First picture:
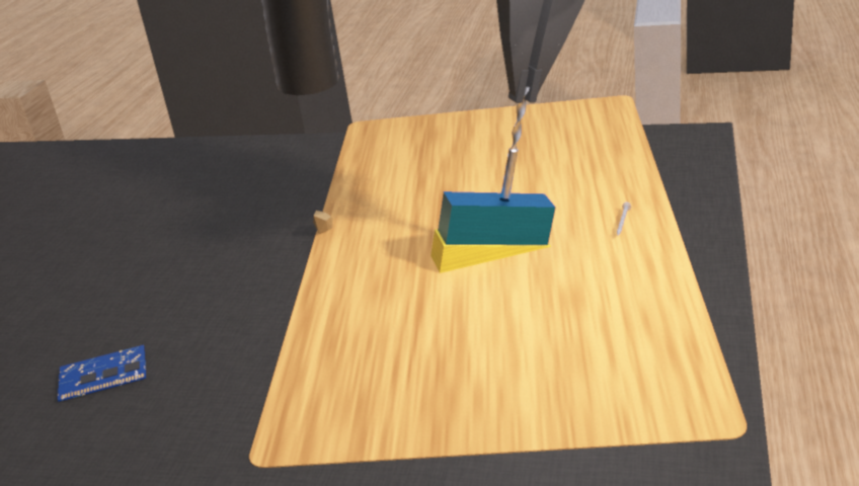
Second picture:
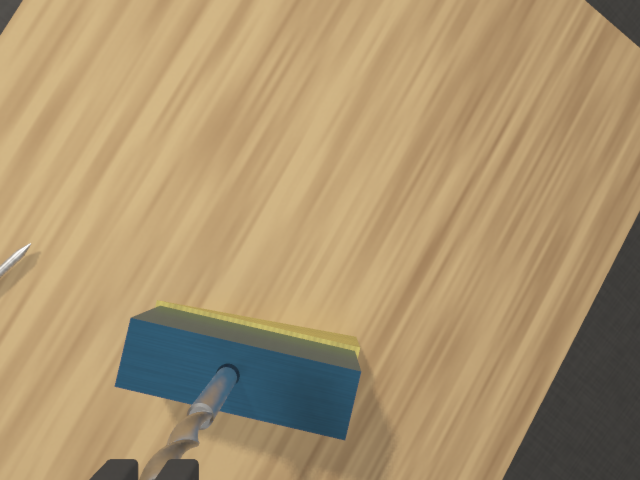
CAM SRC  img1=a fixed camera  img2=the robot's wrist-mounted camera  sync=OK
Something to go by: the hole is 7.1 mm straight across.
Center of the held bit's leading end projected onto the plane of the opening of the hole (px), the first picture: [504, 199]
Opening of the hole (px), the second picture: [227, 375]
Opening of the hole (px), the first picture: [504, 199]
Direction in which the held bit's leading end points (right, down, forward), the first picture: [-0.13, 0.89, 0.44]
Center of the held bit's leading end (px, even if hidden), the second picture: [226, 377]
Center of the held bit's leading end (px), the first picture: [504, 197]
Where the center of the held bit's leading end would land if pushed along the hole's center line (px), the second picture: [227, 375]
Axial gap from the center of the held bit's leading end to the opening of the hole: 2 mm
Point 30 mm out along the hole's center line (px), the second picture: [207, 405]
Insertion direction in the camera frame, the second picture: [0.00, 0.00, 1.00]
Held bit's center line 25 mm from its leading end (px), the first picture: [510, 164]
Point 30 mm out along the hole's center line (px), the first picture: [511, 160]
